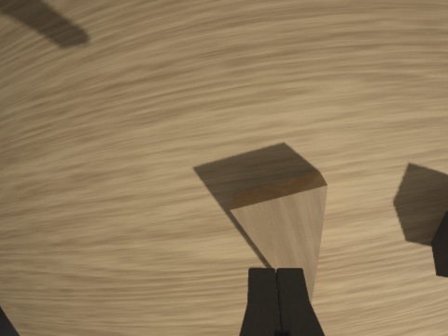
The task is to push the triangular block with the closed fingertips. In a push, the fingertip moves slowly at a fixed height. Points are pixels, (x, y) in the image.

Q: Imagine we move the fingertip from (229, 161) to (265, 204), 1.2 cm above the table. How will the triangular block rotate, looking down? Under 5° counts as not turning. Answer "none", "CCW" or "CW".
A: none
